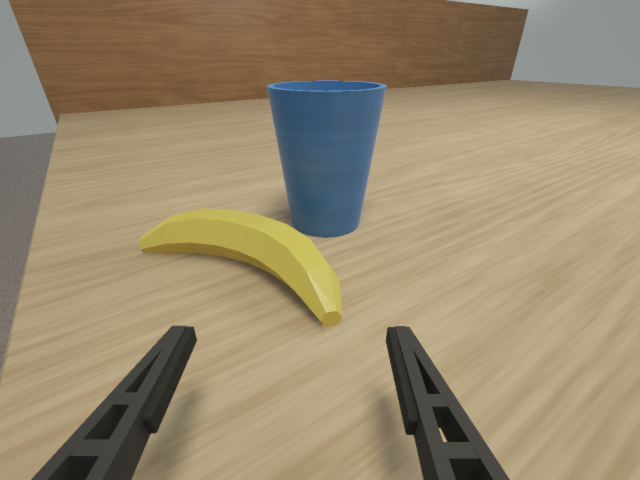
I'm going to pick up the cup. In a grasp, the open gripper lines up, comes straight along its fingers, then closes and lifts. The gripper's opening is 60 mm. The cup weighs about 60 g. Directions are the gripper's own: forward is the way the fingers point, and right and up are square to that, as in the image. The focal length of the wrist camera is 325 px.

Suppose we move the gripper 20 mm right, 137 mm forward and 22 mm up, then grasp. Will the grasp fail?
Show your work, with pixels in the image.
Open fingertips: [292, 149] and [385, 149]
Their height above the table: 55 mm
Way in: a finger hits the cup at [289, 151].
Answer: Yes

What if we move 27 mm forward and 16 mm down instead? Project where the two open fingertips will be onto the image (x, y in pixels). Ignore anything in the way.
[225, 312] and [371, 313]

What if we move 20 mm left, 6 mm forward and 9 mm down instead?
[148, 337] and [321, 338]

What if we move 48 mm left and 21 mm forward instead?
[85, 290] and [246, 290]

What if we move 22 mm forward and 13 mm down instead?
[221, 314] and [373, 314]
